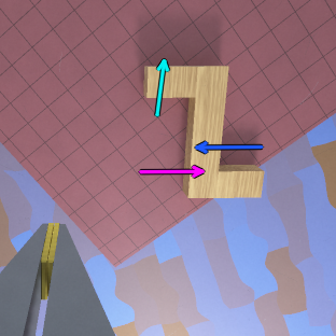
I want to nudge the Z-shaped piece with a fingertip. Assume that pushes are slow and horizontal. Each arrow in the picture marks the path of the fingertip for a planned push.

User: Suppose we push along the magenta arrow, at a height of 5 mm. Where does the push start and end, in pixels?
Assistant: From [140, 171] to [202, 171]

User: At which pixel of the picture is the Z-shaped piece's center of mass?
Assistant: [203, 133]

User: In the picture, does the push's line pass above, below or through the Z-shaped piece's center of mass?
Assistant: Below it

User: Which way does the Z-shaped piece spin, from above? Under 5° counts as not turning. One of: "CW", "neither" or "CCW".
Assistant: CCW
